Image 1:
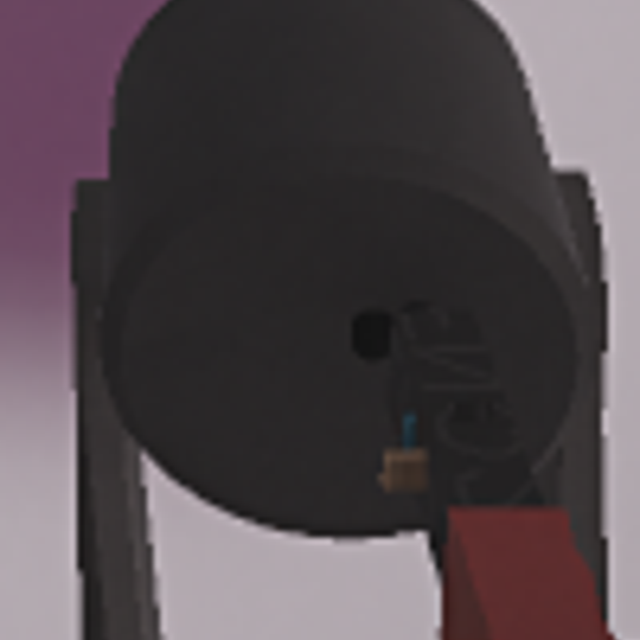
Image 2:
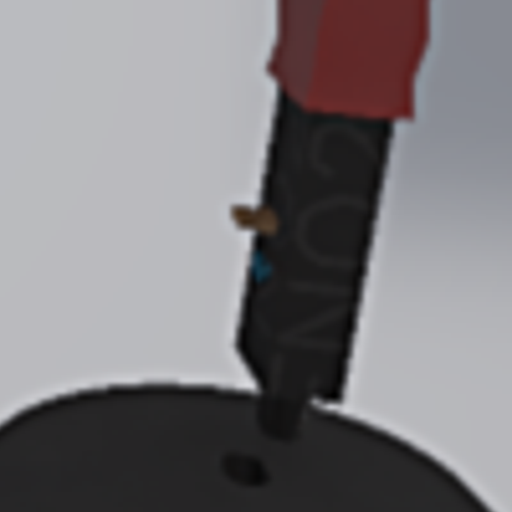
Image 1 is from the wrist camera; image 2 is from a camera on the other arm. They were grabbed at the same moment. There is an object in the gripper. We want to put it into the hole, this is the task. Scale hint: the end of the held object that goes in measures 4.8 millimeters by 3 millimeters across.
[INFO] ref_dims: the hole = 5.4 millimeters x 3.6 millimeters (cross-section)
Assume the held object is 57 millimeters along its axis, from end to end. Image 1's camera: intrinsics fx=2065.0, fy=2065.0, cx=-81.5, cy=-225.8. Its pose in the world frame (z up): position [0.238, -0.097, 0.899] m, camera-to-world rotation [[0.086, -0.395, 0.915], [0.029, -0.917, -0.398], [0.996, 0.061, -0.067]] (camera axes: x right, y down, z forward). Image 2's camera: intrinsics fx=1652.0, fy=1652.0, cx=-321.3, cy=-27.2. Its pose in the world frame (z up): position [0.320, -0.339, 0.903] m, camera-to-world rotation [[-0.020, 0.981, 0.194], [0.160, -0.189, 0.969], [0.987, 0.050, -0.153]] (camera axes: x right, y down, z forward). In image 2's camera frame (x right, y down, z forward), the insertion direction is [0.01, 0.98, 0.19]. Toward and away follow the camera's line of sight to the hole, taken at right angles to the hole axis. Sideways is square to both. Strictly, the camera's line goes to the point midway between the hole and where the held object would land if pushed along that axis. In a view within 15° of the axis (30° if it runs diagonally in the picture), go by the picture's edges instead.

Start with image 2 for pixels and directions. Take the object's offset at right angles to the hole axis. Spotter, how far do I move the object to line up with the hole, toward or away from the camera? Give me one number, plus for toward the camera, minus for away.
+4 mm
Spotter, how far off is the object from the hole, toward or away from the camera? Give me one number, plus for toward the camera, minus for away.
-4 mm
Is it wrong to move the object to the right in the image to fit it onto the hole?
Yes
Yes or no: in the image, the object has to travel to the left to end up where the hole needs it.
Yes
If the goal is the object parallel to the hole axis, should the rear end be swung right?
no
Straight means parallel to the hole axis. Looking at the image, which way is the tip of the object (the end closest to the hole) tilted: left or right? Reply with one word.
left
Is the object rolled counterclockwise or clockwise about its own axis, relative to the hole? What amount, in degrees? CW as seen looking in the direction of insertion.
Hard to tell from this view: somewhere between 8° clockwise and 25° counterclockwise. A closer look or another angle would help.
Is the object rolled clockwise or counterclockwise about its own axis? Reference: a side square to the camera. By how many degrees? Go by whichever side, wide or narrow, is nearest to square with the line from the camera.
Can't tell exactly from this view: probably between 14° clockwise and 25° counterclockwise. A closer look or another angle would help.
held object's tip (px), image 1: x=416, y=322
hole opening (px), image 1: x=373, y=335
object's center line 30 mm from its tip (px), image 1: x=507, y=591
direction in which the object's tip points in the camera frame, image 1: [0.01, -0.38, 0.92]
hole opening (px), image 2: x=243, y=469
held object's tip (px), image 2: x=276, y=428
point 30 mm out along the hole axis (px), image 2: x=265, y=110
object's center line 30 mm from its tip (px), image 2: x=339, y=76
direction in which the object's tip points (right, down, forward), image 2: [-0.09, 0.98, 0.19]
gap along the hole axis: 2 mm
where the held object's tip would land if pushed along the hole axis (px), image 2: x=275, y=452
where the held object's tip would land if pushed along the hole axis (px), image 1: x=414, y=306
